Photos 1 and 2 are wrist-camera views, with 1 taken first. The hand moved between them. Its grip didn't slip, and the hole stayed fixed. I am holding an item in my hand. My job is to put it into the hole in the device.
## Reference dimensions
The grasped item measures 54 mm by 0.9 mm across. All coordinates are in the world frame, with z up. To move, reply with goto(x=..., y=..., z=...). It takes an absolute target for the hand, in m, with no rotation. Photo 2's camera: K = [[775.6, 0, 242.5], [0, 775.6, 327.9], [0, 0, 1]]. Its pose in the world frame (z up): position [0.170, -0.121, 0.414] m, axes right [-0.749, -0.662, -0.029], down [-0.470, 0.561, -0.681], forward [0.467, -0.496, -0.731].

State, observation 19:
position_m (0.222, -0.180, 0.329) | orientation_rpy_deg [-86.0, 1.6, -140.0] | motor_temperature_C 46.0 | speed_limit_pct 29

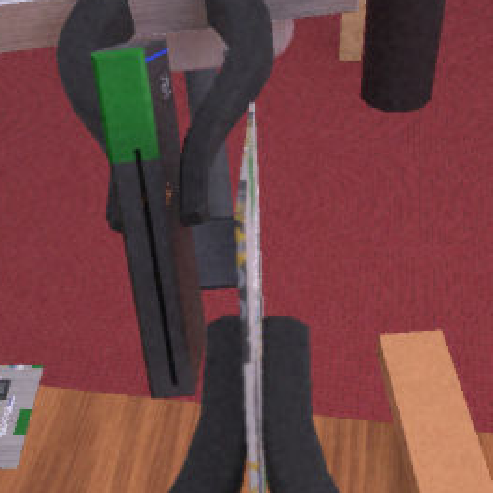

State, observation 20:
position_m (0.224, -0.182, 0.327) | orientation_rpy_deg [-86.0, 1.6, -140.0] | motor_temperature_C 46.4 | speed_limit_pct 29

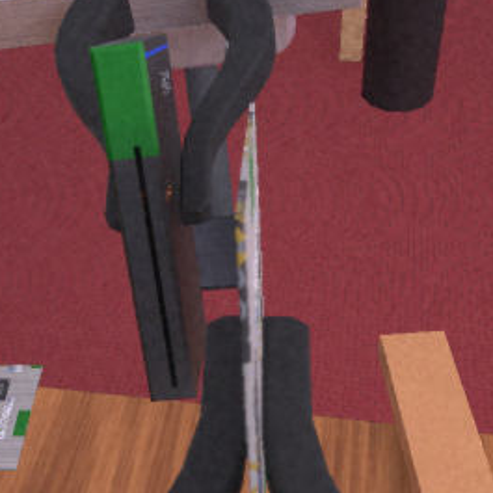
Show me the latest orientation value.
[-86.0, 1.6, -140.0]
